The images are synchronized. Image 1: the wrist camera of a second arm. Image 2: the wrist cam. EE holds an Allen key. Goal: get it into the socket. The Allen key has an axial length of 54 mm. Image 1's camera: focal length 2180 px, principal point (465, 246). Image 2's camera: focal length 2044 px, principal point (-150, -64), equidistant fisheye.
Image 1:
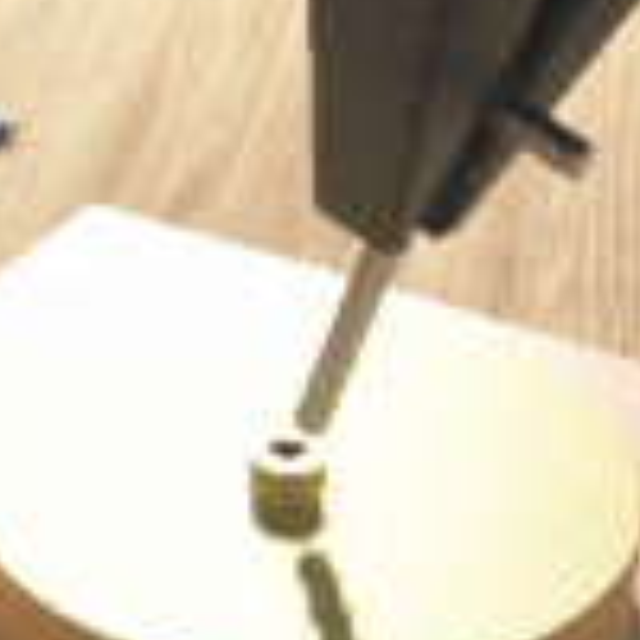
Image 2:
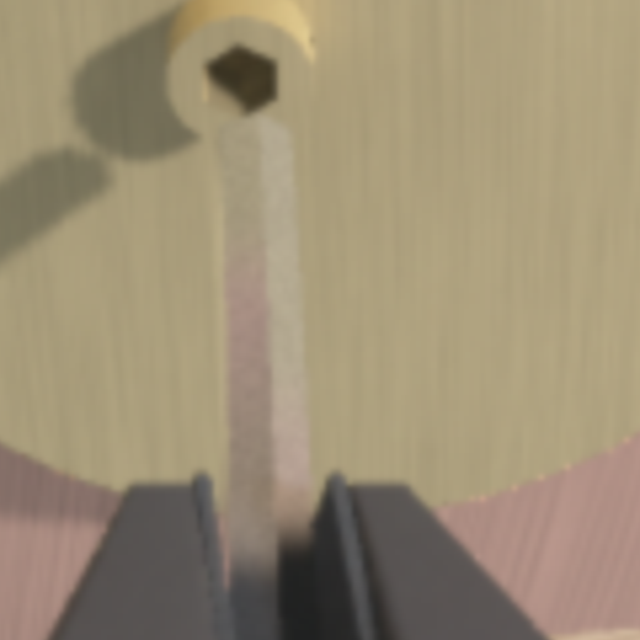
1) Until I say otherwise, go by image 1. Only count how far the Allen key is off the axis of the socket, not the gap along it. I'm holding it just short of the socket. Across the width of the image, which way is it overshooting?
To the right.
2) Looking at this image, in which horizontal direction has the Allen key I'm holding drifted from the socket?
To the right.
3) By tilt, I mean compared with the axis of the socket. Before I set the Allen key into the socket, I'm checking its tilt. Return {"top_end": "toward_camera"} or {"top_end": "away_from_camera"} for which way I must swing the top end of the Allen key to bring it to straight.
{"top_end": "away_from_camera"}
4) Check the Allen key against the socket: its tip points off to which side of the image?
Left
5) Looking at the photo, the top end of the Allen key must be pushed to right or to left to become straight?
left
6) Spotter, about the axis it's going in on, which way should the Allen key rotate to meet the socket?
Counterclockwise
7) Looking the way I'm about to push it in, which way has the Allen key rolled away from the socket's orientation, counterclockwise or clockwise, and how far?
Clockwise, 11°.
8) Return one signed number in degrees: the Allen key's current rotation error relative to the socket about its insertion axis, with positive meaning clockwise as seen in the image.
11
